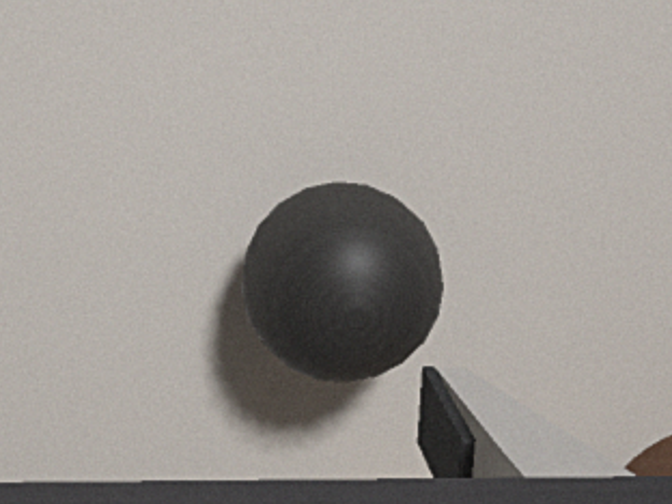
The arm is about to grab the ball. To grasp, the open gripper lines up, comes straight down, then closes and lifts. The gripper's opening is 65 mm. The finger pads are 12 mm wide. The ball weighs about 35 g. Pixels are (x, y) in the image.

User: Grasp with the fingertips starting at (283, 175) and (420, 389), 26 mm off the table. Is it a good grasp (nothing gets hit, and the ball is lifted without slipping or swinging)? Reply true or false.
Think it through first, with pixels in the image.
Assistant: Way in: clear.
The fingers overlap it by 22 mm from their tips.
Width at the pads: 47 mm
Once gripped, the pads press on it about 10° from head-on.
Weight: about 35 g
Center of mass: (341, 281), 2 mm horizontally from the middle of where it's gripped
The pads can hold that.
Answer: true
